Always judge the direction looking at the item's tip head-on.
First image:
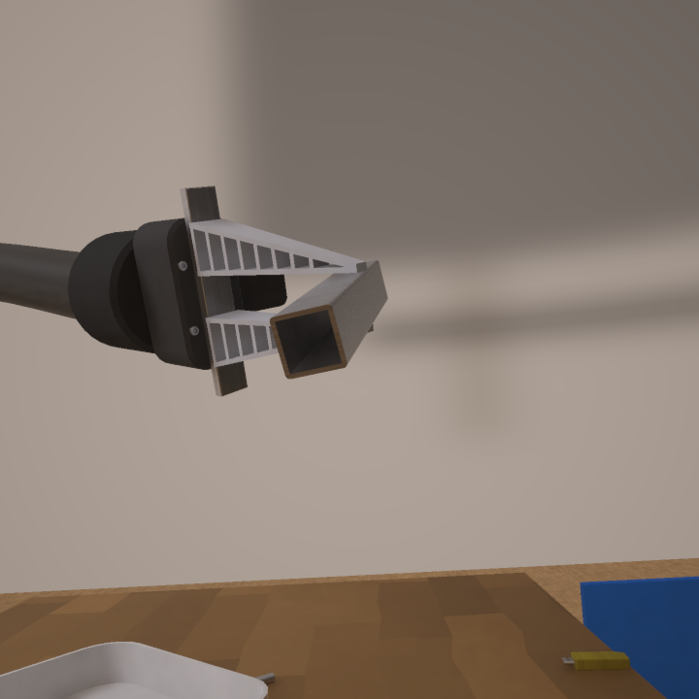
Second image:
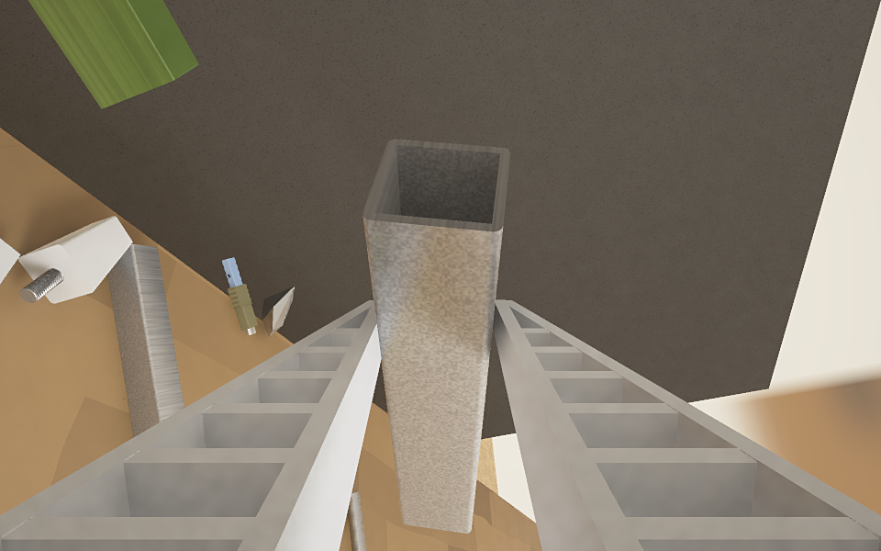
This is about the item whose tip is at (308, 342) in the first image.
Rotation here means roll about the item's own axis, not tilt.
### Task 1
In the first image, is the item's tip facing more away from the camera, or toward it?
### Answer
Toward
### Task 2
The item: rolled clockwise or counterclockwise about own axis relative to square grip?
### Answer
Counterclockwise
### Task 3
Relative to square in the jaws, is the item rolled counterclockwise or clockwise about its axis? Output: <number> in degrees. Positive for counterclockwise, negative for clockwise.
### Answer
+8
